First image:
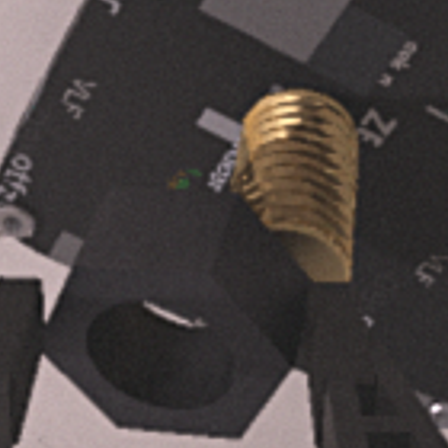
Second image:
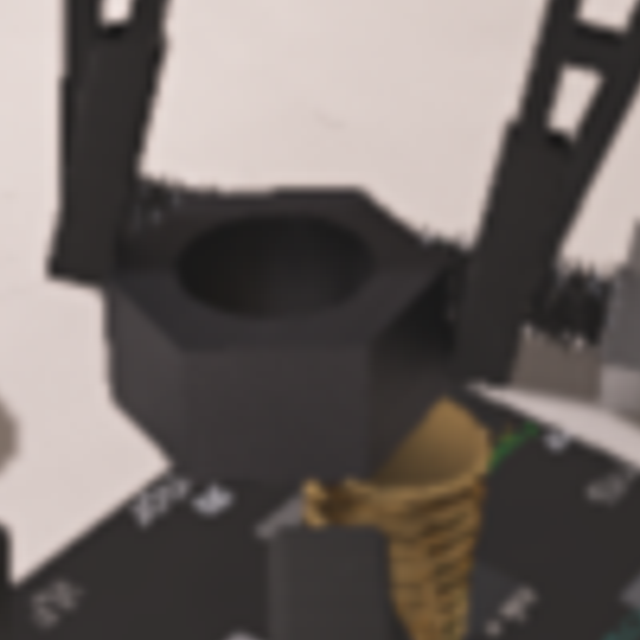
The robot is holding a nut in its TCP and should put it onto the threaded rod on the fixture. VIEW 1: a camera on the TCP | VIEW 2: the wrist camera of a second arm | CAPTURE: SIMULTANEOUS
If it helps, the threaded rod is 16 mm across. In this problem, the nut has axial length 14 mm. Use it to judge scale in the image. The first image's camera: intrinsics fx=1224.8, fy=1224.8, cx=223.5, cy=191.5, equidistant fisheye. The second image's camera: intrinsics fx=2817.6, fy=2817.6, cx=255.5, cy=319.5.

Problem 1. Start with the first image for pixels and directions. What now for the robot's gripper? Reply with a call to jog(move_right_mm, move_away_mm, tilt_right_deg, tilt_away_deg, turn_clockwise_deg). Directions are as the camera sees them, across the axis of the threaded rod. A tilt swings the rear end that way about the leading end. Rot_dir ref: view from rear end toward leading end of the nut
jog(10.8, -0.4, 6, 0, 0)
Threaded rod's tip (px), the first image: [283, 275]
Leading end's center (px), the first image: [190, 274]
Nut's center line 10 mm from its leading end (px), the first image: [168, 334]
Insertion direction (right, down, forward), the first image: [0.12, -0.63, 0.76]
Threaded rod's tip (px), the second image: [400, 437]
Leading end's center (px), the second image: [279, 398]
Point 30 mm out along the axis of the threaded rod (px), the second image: [438, 137]
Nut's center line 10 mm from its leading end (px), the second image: [276, 300]
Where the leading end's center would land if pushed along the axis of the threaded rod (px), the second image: [278, 414]
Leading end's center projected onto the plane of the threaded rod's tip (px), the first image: [192, 264]
